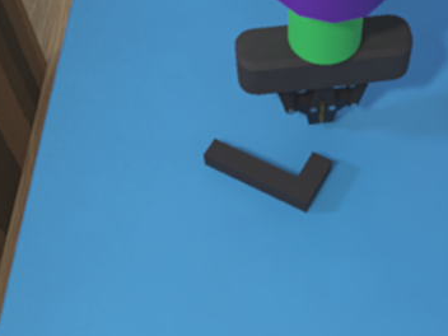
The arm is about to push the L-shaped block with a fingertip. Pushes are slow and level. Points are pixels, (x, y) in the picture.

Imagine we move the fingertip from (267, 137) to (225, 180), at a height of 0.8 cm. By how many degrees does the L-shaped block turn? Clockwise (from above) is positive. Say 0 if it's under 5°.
-35
